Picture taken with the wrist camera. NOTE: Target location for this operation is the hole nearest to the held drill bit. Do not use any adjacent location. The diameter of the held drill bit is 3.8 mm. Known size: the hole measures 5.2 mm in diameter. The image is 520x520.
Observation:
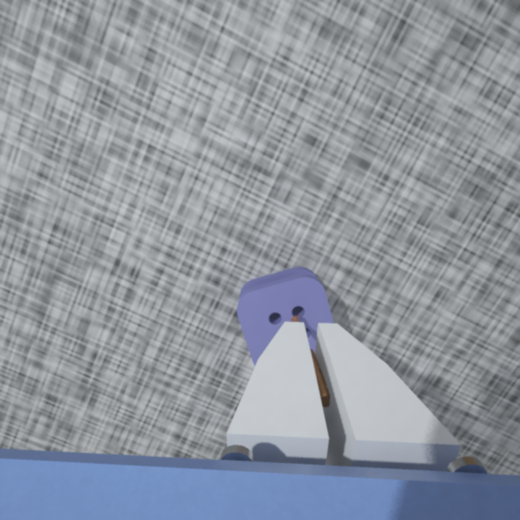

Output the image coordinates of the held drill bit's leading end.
(295, 317)
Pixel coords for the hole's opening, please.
(298, 312)
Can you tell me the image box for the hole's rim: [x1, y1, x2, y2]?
[292, 306, 304, 318]
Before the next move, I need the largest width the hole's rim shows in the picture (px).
13
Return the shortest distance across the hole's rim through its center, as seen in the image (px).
12
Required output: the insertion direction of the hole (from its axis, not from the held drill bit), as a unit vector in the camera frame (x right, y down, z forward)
[0.00, -0.21, 0.98]
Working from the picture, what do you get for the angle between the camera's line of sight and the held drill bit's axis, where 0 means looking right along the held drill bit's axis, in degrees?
24
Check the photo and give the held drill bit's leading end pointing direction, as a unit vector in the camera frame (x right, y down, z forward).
[-0.03, -0.22, 0.98]
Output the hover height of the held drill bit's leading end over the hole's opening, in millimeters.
2.9
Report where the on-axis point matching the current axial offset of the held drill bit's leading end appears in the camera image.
(299, 315)
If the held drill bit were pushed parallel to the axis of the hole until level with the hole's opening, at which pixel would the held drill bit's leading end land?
(294, 314)
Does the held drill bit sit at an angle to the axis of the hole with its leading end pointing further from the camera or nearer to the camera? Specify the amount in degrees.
1 degree nearer
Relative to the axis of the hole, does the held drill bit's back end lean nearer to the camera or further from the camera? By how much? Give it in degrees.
1 degree further
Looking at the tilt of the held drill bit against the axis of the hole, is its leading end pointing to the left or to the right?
Left
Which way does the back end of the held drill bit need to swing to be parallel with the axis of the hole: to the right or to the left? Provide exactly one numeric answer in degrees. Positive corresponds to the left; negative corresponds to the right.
2
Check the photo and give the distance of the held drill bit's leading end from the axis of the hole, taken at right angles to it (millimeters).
1.9
